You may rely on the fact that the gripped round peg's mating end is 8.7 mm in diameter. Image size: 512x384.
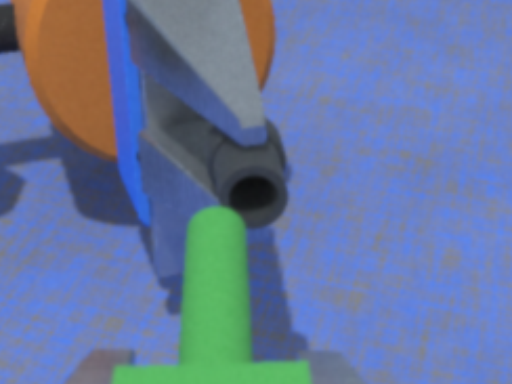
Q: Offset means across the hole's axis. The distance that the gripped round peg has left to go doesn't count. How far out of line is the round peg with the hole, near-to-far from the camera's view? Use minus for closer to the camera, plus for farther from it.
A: -10 mm

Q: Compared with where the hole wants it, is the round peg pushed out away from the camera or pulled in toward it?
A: Pulled in

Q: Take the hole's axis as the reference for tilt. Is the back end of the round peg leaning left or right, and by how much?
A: Left, 3°

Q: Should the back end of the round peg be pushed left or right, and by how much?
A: Right, 3°

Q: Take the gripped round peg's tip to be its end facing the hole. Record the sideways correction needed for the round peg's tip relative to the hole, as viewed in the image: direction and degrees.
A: Left, 3°

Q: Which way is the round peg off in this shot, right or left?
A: It's off to the left.
